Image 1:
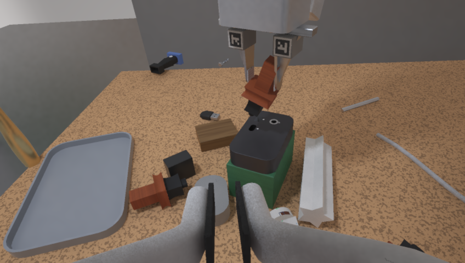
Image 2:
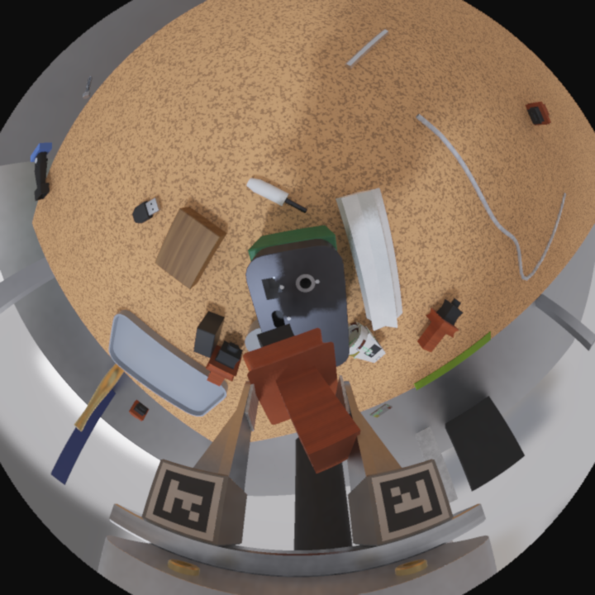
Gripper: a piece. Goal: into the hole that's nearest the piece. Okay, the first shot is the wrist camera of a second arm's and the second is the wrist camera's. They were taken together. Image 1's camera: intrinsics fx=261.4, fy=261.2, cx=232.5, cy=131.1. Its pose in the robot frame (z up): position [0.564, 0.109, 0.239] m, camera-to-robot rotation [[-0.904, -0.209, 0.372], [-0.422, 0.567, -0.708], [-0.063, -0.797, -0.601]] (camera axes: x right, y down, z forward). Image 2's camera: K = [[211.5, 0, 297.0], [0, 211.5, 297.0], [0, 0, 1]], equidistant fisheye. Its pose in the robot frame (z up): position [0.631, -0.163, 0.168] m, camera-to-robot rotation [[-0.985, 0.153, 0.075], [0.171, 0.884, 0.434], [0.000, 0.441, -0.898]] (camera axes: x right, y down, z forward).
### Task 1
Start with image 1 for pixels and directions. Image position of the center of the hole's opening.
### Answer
(252, 127)

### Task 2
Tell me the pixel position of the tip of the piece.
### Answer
(252, 113)

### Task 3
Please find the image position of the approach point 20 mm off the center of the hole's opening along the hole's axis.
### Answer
(252, 112)

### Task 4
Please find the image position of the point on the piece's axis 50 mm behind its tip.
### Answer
(269, 72)

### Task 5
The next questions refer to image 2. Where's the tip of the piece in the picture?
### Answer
(275, 341)

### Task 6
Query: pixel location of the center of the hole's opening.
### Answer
(278, 319)

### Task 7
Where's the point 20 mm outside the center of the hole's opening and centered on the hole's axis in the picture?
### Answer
(275, 342)

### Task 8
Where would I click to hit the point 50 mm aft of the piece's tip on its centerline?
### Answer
(318, 423)

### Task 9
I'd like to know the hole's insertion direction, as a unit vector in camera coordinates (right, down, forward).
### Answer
[0.00, -0.44, 0.90]

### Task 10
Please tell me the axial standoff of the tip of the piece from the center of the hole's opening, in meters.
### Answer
0.0191 m

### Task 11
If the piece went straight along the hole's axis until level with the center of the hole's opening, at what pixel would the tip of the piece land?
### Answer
(278, 319)

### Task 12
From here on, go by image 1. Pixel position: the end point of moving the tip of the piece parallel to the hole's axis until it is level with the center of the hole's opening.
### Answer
(252, 127)

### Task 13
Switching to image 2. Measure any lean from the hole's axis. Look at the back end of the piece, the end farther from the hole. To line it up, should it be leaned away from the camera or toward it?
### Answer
Away

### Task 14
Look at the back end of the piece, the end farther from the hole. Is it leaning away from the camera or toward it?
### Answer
Toward it

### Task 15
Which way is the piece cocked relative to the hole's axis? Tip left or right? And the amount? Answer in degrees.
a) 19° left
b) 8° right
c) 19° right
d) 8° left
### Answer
a

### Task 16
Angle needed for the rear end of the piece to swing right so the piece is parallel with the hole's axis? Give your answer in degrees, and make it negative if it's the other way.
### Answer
-19

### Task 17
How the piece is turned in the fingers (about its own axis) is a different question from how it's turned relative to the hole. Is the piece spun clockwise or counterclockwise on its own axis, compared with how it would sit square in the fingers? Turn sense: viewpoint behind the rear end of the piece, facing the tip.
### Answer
Counterclockwise

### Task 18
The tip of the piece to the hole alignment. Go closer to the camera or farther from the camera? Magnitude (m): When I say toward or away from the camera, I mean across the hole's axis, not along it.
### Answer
0.0000 m
